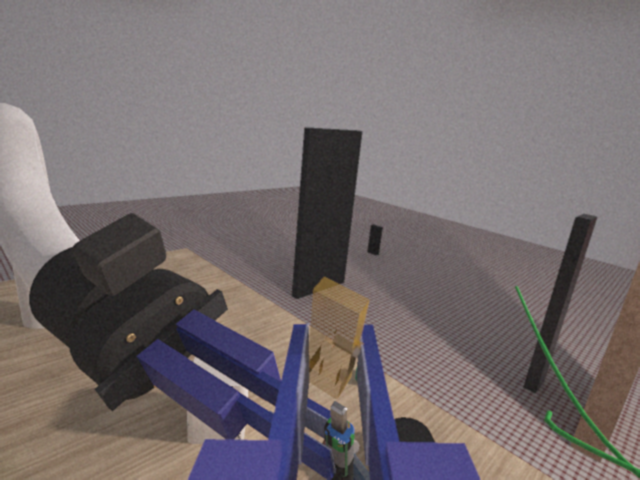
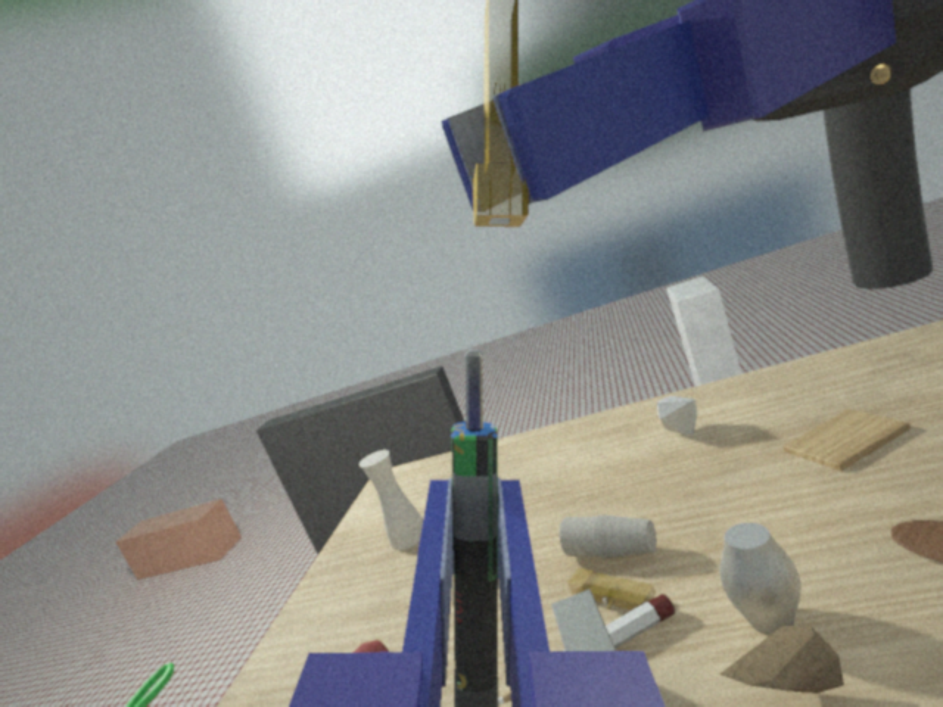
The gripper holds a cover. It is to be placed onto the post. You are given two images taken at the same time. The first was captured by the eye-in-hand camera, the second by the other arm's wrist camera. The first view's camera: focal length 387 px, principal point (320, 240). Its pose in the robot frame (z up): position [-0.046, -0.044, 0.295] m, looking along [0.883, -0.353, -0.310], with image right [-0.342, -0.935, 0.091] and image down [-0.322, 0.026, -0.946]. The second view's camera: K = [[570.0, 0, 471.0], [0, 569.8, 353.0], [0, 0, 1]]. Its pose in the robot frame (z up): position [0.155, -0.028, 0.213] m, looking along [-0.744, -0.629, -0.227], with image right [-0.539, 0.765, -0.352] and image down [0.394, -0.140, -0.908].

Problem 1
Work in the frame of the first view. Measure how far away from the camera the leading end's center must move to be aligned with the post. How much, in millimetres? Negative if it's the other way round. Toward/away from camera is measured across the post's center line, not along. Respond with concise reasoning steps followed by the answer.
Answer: The first view: leading end at (328, 378), post at (338, 406)
The second view: leading end at (500, 221), post at (473, 349)
Let g be the gap along the axis, d the offset away from the first view's camera, and s the offset to the right in the first view
s ≈ -3.3 mm
In the first view it looks 9.0 mm out along the axis: 0.49 g + 0.87 d + 0.02 s = 9.0
In the second view it looks 26.1 mm out along the axis: 0.99 g - 0.09 d + 0.13 s = 26.1
Solving: g = 26.4 mm, d = -4.4 mm
Answer: 4.4
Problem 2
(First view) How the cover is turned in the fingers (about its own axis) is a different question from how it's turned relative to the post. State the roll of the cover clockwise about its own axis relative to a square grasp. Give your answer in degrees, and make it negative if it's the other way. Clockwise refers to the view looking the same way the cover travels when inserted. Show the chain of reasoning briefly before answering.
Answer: Across its leading end, its midline runs from (313, 368) to (344, 388)
Square in the fingers, that would run from (310, 377) to (347, 379)
So it's rolled about 31° clockwise
Answer: 31
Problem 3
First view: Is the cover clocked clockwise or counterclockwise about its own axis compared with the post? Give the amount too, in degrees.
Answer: Counterclockwise, 2 degrees
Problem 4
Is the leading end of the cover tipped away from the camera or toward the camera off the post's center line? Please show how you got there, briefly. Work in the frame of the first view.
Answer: If it were straight, the cover would be seen about 33° from end-on
It's seen about 29° from end-on
Its rear end leans 33 - 29 = 4° toward the camera, so its leading end points away from the camera
Answer: Away
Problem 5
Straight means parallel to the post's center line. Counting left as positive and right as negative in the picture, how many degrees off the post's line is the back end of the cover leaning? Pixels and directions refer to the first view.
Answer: -6°
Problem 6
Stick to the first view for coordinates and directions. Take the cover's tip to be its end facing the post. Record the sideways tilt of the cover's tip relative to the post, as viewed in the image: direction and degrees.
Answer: Left, 6°
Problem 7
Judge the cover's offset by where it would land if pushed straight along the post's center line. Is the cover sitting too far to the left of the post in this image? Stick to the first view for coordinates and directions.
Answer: Yes
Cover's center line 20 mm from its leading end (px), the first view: (333, 345)
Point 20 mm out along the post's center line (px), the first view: (337, 377)
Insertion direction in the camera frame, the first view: [0.04, 0.79, 0.61]
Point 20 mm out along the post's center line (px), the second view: (473, 253)
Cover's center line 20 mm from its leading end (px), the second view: (500, 122)
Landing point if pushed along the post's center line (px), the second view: (500, 349)
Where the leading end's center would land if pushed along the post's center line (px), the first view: (330, 417)
